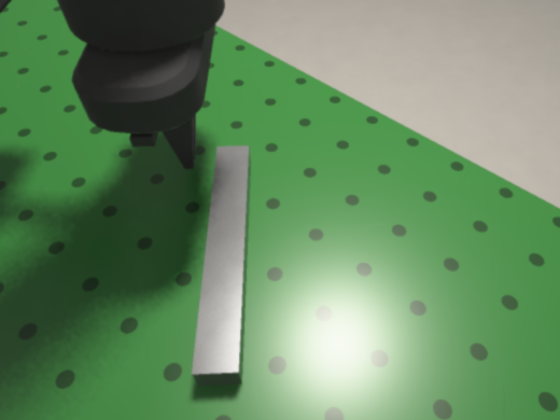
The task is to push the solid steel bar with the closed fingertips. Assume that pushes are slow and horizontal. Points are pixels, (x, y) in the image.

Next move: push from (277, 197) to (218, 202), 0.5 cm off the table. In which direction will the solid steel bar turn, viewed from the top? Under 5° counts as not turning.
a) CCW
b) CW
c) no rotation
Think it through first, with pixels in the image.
In the image, it goes mostly left.
The center of mass is at (227, 246). Projected to the push's height, it's at (228, 250).
The push's line passes above the center of mass.
Pushing left, above the center of mass, turns it counterclockwise.
Answer: a
